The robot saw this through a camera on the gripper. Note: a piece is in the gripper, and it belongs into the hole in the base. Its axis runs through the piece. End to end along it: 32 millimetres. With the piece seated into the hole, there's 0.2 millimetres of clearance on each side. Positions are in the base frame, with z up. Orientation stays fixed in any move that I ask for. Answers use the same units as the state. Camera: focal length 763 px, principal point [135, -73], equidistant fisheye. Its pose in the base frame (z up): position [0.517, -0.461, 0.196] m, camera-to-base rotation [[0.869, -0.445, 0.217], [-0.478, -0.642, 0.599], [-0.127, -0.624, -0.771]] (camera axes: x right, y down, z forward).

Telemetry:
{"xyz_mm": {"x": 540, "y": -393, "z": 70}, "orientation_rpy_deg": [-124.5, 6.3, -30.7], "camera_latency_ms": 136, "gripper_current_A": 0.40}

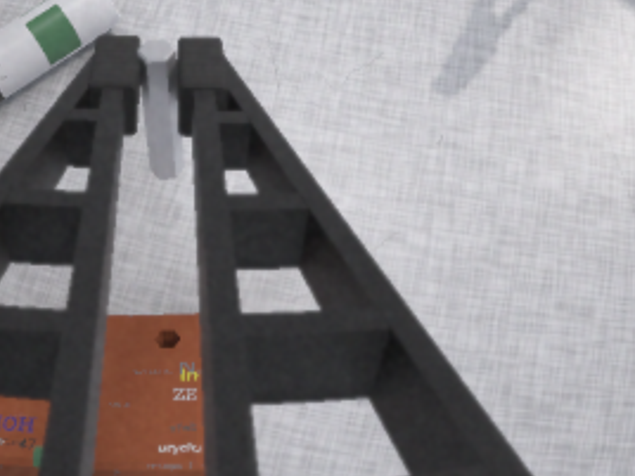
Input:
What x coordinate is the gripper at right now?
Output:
540 mm
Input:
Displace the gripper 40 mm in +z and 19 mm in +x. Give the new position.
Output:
{"x": 559, "y": -393, "z": 110}
